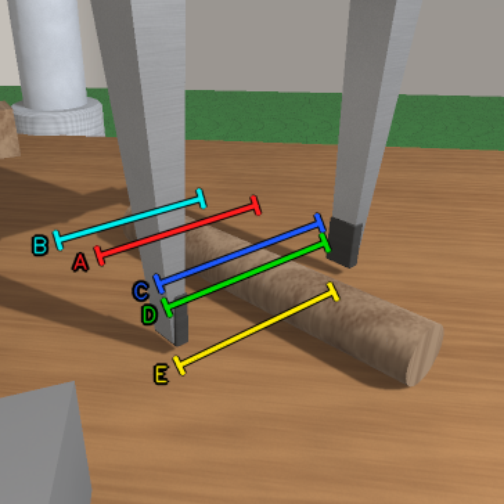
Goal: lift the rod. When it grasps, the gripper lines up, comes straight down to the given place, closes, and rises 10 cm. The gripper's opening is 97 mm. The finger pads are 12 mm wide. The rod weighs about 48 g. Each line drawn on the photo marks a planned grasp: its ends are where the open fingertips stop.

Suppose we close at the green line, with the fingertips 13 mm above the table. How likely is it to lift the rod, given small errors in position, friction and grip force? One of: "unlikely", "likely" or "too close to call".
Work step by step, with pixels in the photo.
Open fingertips: (166, 307) and (325, 242)
Way in: clear.
The fingers overlap it by 11 mm from their tips.
Width at the pads: 24 mm
Once gripped, the pads press on it about 5° from head-on.
Weight: about 48 g
Center of mass: (252, 273), 1 mm horizontally from the middle of where it's gripped
The pads can hold that.
Answer: likely
